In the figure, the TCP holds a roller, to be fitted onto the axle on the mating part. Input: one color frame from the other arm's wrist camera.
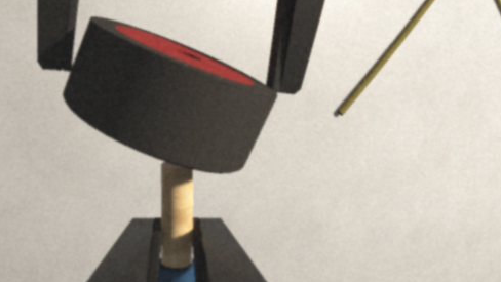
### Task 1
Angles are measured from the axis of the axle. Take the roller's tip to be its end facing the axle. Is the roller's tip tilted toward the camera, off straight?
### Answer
No.

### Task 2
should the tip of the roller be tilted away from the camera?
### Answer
no

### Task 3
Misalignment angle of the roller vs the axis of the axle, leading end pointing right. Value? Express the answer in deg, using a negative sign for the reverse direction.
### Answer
-22
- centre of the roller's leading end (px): x=154, y=127
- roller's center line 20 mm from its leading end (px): x=183, y=56
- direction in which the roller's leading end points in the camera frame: [-0.38, 0.87, 0.32]
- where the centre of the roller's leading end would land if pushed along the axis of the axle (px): x=154, y=162
